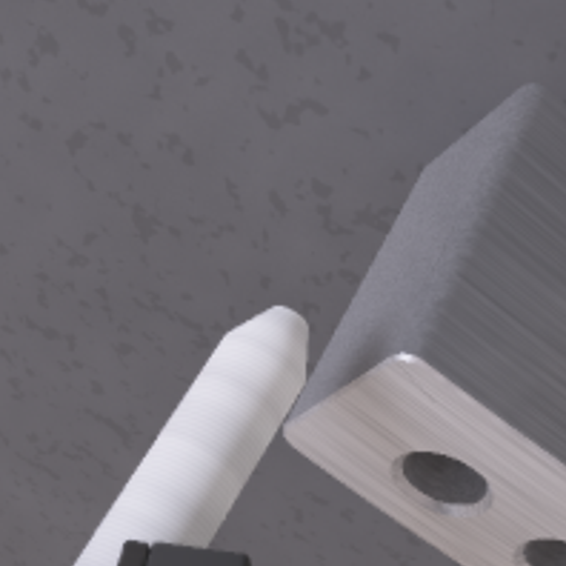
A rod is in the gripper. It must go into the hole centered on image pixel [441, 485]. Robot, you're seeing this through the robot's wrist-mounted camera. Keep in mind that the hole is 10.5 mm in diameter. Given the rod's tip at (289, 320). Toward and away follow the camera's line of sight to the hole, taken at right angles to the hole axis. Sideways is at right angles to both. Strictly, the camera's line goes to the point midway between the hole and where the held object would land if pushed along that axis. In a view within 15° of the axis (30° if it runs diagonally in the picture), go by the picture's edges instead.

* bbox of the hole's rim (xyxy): [399, 457, 484, 511]
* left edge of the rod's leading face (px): (271, 309)
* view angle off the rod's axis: 63°
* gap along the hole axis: 1.4 mm
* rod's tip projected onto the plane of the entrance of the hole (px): (295, 311)

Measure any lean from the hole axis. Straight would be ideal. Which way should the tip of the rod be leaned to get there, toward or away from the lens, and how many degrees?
Away from the lens, 10°

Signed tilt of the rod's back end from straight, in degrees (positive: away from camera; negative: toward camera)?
+10°

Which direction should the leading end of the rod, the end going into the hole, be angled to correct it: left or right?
left

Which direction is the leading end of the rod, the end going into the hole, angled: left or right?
right

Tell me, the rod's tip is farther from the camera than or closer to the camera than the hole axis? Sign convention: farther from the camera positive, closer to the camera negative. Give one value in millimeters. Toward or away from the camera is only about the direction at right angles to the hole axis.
-18.5

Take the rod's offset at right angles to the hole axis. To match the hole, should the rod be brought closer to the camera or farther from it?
Farther
